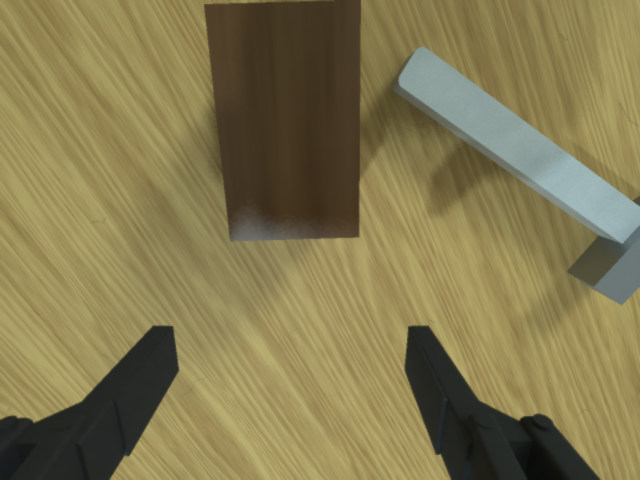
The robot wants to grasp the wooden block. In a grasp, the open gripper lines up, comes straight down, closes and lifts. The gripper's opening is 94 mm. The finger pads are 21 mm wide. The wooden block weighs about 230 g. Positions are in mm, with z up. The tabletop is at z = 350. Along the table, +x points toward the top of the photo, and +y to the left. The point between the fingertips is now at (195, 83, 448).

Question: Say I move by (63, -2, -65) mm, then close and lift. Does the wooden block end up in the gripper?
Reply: Yes.

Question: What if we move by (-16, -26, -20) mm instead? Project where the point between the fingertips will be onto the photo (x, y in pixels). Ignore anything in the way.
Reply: (349, 352)

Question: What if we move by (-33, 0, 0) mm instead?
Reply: (293, 413)

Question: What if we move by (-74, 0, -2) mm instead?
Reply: (295, 479)

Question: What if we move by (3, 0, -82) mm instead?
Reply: (300, 267)
